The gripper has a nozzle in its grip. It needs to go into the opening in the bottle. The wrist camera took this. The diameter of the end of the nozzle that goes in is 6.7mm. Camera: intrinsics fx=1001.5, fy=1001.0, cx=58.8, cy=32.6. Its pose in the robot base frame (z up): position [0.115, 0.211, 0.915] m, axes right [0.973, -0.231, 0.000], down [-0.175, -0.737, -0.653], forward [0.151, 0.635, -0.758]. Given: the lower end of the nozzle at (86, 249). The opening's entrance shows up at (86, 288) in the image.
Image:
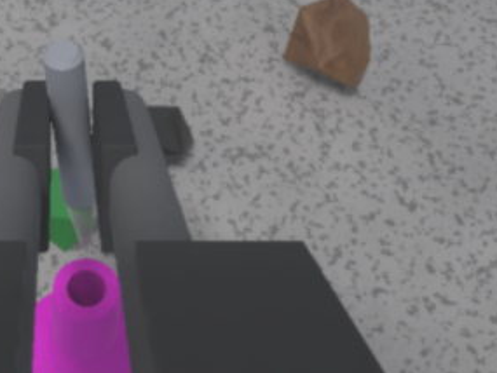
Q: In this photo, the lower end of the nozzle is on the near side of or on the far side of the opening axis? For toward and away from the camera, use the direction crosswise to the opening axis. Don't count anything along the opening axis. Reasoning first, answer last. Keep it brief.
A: Leading end at (86, 249), opening at (86, 288)
Gap along the axis ≈ 8.0 mm
Pushed straight in, it lands at (85, 267)
Its miss has a component of 20.9 px to the far side
Scale that way ≈ 4.1 px/mm
Offset = 20.9 / 4.1 = 5.1 mm
Answer: far side
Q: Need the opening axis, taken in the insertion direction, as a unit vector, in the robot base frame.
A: [0.00, 0.00, -1.00]
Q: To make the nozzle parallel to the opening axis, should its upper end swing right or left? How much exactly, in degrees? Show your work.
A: Leading end at (86, 249)
50 mm back along its center line: (69, 105)
If it were straight, that would be at (92, 115)
The difference has a component of 23.5 px left
At about 5.5 px/mm, that's 23.5 / 5.5 = 4.3 mm
Its upper end leans asin(4.3 / 50) = 5° that way, so its leading end points right
Answer: right, 5 degrees
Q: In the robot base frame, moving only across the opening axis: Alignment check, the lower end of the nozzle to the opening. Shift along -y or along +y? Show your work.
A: Move right ≈ 0.3 mm, along [0.96, -0.29, 0.00]
Move to the far side ≈ -5.1 mm, along [0.29, 0.96, 0.00]
y: 0.3 × -0.29 + -5.1 × 0.96 = -5.0 mm
Answer: -y
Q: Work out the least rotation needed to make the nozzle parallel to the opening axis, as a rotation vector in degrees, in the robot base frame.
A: [4, 4, 0]
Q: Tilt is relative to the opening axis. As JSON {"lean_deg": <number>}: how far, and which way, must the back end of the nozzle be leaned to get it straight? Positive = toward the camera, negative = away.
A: {"lean_deg": 2}
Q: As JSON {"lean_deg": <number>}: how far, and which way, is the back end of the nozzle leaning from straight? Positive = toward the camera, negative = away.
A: {"lean_deg": -2}
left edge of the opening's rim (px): (66, 287)
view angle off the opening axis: 26 degrees
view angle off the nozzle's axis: 31 degrees
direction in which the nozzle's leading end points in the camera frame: [0.08, 0.68, 0.72]
